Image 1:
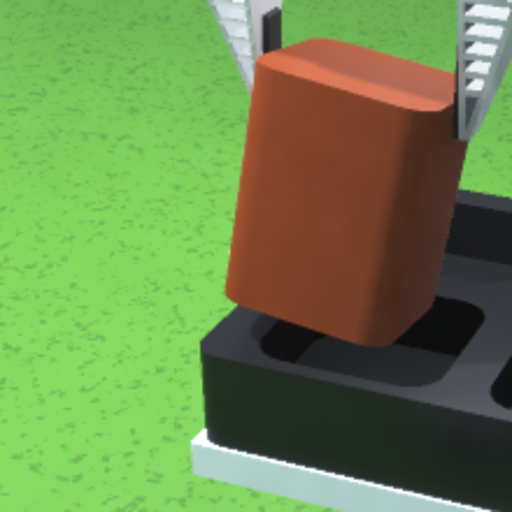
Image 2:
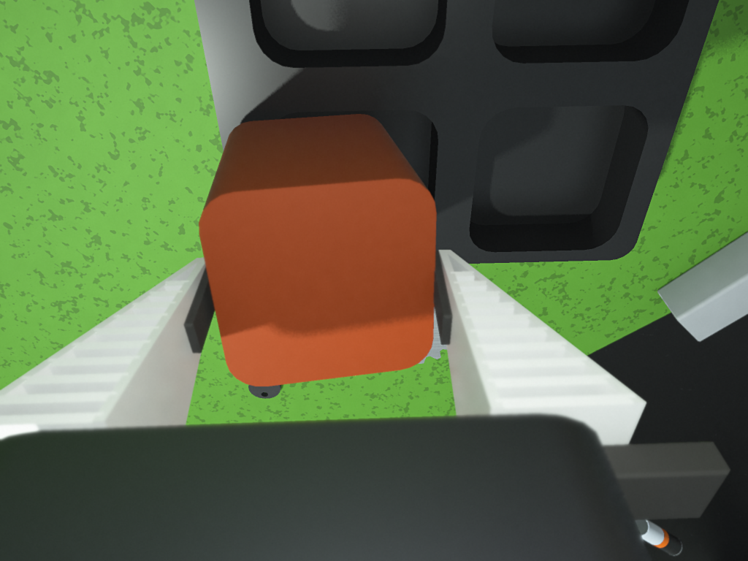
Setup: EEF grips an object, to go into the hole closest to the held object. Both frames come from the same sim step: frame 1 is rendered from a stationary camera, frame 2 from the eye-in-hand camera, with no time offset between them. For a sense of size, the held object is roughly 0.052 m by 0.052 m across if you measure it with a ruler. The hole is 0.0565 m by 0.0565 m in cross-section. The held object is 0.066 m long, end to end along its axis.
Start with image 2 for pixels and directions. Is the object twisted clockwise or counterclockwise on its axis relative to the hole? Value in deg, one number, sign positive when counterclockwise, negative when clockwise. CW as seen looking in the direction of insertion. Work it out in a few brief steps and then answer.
Across its leading end, its midline runs from (235, 201) to (387, 188)
Matched to the hole, that would run from (235, 201) to (387, 189)
So it's rolled about 1° counterclockwise
Final answer: 1
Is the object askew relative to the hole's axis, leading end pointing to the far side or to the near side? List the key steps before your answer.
If it were straight, the object would be seen about 29° from end-on
It's seen about 20° from end-on
Its back end leans 29 - 20 = 9° to the near side, so its leading end points to the far side
Final answer: Far side
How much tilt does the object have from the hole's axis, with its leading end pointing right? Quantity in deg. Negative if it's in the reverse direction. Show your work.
Leading end at (312, 195)
50 mm back along its center line: (322, 260)
If it were straight, that would be at (300, 285)
The difference has a component of 20.4 px right
At about 3.81 px/mm, that's 20.4 / 3.81 = 5.4 mm
Its back end leans asin(5.4 / 50) = 6° that way, so its leading end points left
Final answer: -6
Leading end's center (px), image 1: (331, 297)
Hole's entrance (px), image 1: (374, 329)
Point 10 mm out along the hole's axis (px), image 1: (375, 298)
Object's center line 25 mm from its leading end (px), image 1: (346, 217)
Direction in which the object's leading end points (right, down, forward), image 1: [-0.20, 0.83, 0.52]
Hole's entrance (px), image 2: (355, 189)
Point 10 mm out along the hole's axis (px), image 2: (355, 203)
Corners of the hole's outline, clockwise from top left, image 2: (264, 112), (440, 109), (431, 253), (284, 257)
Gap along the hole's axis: 6.5 mm
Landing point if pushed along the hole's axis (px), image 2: (313, 186)
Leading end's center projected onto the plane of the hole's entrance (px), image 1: (331, 317)
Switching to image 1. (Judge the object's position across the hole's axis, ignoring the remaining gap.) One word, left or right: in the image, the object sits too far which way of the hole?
left
